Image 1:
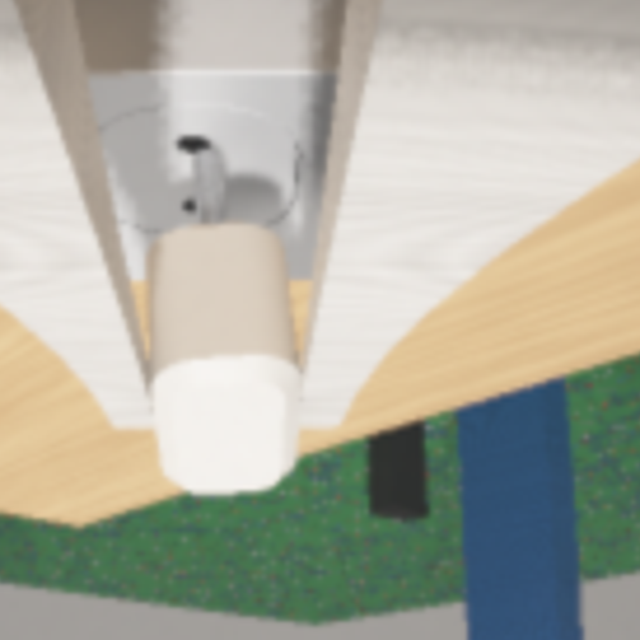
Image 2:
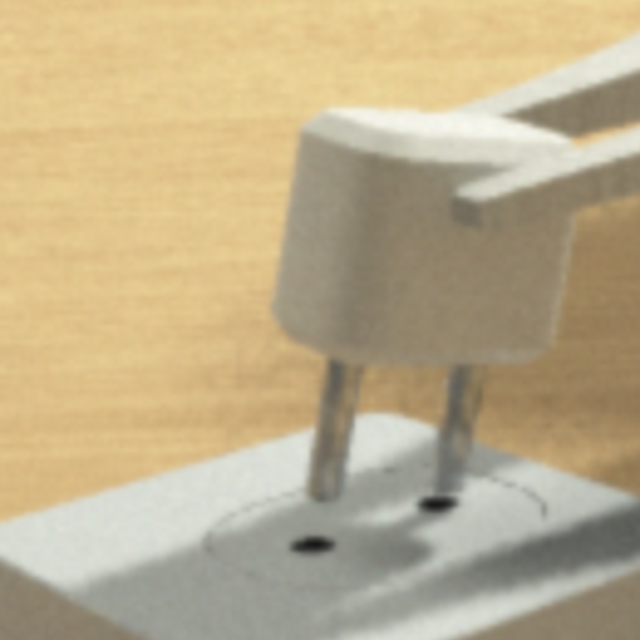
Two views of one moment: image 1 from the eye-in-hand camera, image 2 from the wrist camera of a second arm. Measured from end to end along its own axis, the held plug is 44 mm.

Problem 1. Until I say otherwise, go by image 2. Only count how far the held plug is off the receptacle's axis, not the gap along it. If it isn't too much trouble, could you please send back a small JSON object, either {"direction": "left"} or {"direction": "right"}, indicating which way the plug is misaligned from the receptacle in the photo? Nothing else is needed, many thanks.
{"direction": "right"}
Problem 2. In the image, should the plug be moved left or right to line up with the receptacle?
Left
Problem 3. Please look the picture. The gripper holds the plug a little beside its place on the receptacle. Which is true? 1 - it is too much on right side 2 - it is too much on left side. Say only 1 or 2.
1
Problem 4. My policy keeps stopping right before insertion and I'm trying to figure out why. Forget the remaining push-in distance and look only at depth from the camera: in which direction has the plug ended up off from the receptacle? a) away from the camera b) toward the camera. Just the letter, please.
b
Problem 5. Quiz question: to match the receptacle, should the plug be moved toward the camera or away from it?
Away from it
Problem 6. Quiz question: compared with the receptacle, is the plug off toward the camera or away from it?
Toward it
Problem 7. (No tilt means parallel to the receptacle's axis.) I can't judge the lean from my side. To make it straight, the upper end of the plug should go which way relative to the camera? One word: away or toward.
toward
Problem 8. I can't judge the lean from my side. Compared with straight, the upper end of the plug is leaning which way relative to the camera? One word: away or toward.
away
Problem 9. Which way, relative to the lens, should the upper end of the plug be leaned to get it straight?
Toward the lens
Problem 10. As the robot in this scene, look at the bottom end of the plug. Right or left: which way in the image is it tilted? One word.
left
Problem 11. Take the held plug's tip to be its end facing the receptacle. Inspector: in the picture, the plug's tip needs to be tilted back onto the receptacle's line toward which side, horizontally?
Right
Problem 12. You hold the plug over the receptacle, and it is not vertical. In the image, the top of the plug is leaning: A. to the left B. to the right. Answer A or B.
B
